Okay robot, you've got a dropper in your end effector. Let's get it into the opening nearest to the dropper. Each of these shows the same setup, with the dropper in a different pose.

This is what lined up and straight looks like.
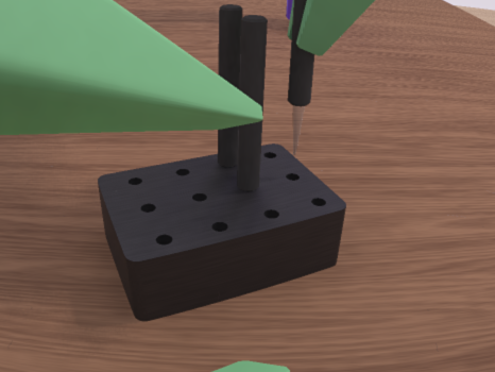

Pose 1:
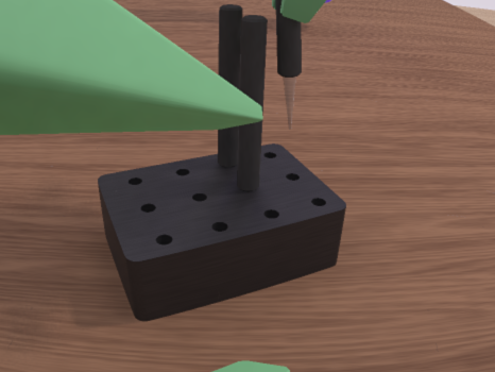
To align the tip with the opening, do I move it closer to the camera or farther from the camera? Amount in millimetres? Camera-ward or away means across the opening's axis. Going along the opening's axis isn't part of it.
Farther, 2 mm
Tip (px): (289, 128)

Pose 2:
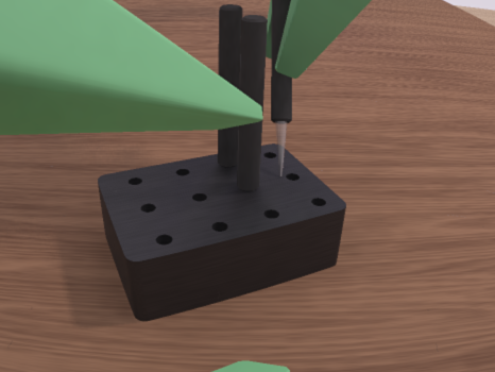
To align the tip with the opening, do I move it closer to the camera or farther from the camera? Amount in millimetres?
Farther, 1 mm
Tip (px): (280, 176)

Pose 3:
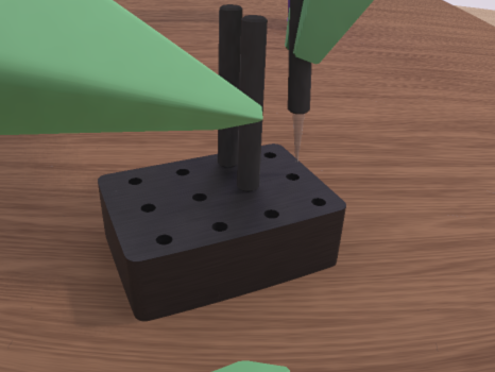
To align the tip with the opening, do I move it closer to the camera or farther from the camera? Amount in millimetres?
Closer, 3 mm
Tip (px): (296, 162)

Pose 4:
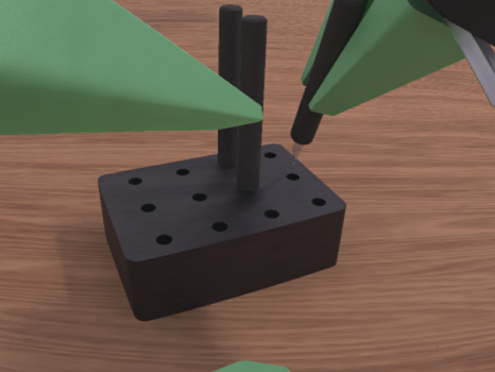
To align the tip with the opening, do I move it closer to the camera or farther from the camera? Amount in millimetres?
Farther, 1 mm
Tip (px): (289, 167)

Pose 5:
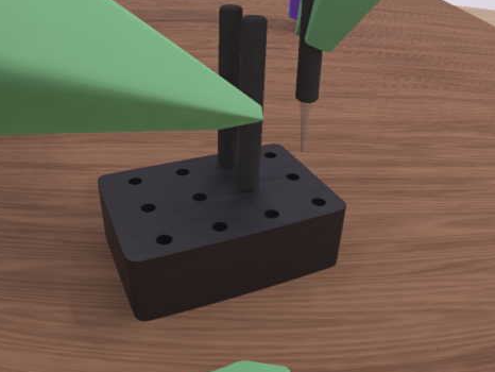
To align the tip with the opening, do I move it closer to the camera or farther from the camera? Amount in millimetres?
Closer, 1 mm
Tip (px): (302, 151)

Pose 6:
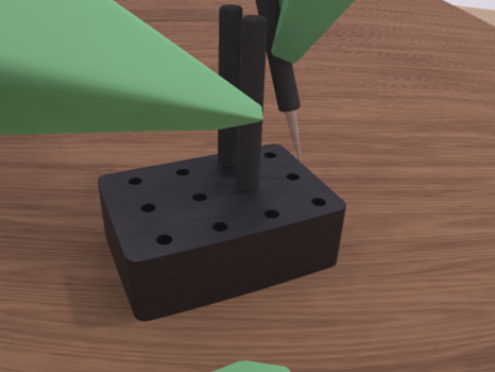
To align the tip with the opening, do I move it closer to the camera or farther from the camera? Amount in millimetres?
Farther, 1 mm
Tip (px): (300, 164)
